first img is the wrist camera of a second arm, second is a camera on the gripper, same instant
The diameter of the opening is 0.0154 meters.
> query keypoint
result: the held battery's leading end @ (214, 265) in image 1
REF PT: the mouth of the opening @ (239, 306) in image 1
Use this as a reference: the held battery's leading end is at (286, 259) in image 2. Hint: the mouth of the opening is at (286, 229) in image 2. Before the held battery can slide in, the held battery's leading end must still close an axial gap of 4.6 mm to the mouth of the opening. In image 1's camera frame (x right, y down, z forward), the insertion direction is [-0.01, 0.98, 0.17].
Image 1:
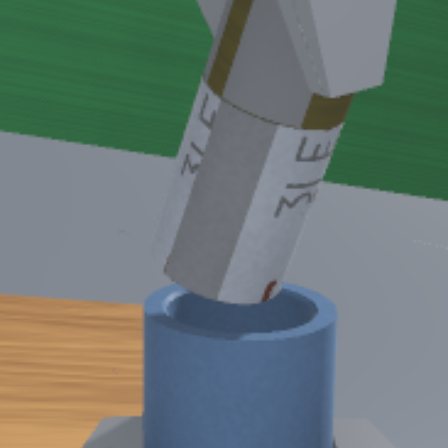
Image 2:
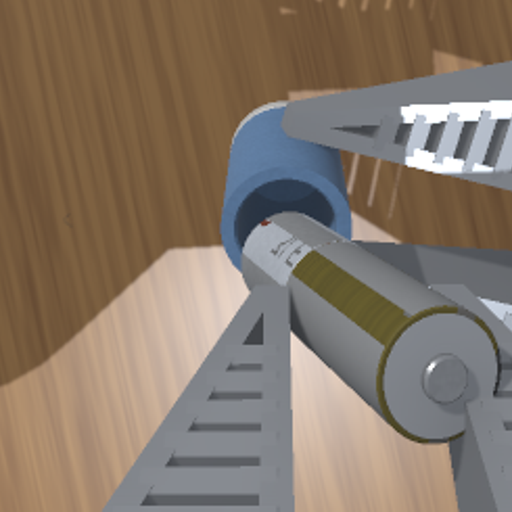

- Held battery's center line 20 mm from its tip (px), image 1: (274, 94)
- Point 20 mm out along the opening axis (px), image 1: (244, 118)
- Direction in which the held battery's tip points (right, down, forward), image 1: [-0.26, 0.87, 0.41]
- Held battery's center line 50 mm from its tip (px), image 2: (441, 376)
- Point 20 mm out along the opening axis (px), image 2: (288, 290)
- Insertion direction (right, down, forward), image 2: [0.00, -0.20, 0.98]
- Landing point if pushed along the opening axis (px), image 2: (286, 246)
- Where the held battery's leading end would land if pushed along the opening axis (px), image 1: (214, 308)
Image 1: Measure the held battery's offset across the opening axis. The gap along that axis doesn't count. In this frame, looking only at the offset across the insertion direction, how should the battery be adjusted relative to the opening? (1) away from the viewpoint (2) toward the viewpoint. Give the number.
1
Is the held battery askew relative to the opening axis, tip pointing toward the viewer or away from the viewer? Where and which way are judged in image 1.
Away
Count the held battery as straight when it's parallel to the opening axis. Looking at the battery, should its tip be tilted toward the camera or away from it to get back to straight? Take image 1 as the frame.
toward
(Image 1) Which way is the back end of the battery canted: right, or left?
It's canted right.
